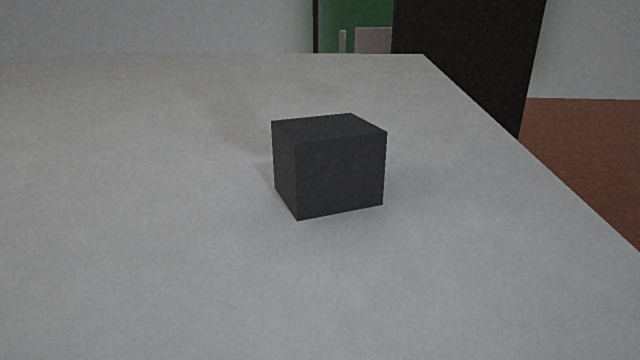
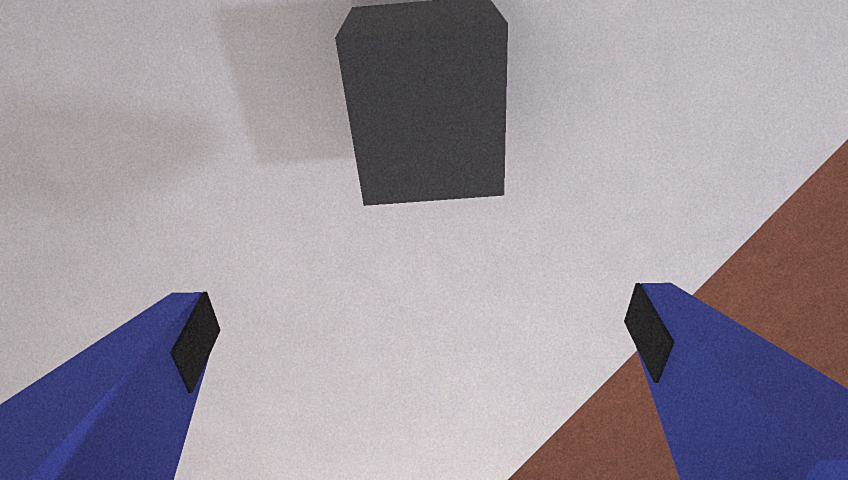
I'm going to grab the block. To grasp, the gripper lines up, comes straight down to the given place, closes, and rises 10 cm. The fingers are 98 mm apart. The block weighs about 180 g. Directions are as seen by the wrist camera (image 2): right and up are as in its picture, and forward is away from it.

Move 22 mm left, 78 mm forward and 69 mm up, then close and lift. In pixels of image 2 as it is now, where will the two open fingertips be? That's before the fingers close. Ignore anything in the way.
(243, 107) and (491, 103)

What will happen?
A finger hits the block on the way in.

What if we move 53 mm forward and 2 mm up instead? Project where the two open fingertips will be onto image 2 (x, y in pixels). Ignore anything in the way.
(280, 282) and (564, 276)

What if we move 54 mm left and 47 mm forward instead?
(111, 290) and (407, 284)

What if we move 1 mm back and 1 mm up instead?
(212, 307) and (631, 298)

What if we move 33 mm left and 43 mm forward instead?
(170, 291) and (473, 285)
